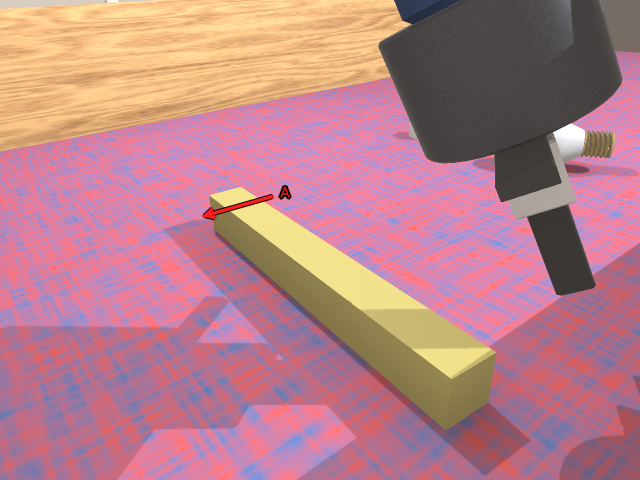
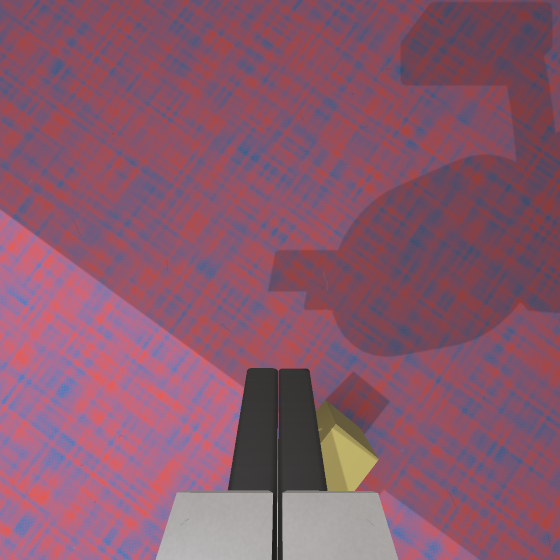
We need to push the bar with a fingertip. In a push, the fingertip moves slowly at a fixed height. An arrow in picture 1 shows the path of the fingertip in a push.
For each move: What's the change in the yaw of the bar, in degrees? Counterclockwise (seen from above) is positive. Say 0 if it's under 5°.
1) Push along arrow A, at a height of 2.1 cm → 19
